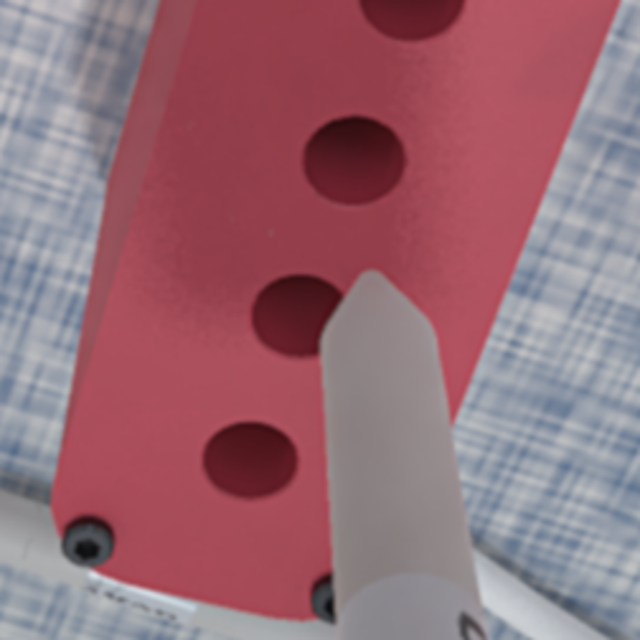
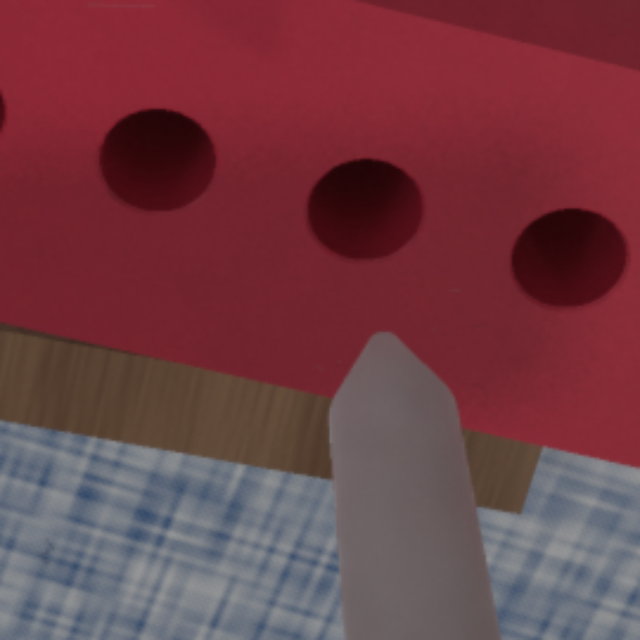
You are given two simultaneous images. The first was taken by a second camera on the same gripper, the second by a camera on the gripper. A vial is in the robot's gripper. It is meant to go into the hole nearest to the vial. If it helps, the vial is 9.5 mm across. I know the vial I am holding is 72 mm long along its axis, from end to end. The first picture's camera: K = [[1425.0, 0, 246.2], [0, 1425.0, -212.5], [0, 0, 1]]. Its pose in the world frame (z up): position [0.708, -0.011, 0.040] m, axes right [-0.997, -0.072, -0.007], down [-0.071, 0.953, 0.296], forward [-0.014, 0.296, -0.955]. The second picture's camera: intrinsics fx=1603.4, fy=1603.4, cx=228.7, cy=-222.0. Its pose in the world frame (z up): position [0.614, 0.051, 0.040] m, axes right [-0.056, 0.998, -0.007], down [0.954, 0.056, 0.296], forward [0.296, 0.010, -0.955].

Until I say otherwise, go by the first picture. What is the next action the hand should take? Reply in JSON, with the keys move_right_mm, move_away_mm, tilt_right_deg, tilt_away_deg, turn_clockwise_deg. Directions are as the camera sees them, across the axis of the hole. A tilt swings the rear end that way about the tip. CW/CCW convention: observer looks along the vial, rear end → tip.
{"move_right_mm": -0.3, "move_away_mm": 0.0, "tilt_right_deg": 0, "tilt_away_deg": 0, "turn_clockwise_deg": 0}
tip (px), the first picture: [371, 281]
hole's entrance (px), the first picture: [354, 162]
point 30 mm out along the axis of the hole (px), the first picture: [378, 367]
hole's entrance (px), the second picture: [365, 211]
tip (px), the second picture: [383, 344]
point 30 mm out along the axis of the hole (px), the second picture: [396, 443]
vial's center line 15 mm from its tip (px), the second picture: [401, 482]
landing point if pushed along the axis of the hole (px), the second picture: [365, 209]
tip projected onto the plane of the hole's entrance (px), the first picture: [356, 162]
